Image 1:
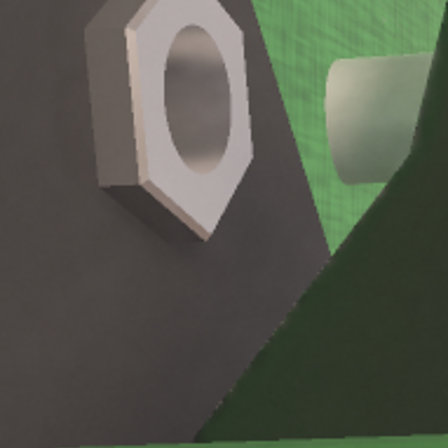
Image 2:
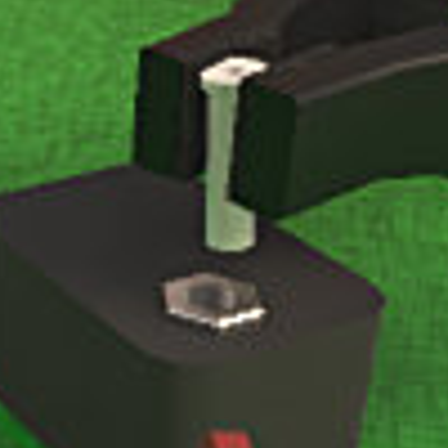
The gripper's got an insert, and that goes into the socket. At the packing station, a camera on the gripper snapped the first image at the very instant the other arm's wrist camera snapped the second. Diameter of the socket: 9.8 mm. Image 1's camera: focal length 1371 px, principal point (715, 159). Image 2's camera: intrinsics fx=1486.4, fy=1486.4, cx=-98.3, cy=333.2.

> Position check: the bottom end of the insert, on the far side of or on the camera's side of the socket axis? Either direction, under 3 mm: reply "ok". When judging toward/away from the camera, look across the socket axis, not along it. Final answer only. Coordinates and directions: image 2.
ok
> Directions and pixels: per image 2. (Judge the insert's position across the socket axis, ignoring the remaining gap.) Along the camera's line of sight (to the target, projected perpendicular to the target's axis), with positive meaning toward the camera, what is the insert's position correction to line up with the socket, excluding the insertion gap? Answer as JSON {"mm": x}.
{"mm": 2.3}
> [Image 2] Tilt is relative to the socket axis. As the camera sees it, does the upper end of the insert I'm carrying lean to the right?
No
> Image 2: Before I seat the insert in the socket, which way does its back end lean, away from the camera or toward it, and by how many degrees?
Toward the camera, by 1.8 degrees.
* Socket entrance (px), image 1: (199, 99)
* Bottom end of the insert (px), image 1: (343, 122)
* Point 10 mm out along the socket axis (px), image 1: (349, 91)
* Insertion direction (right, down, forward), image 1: [-1.00, 0.05, 0.07]
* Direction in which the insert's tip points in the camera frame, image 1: [-1.00, 0.07, 0.00]
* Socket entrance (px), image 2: (211, 297)
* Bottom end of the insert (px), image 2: (229, 239)
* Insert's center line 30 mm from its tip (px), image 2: (234, 76)
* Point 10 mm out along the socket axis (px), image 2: (217, 246)
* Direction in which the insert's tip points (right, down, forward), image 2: [0.09, 0.85, 0.52]
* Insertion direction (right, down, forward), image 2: [0.01, 0.86, 0.51]
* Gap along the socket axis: 10.3 mm
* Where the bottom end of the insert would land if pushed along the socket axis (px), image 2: (223, 291)
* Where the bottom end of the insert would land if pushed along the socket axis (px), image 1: (186, 130)
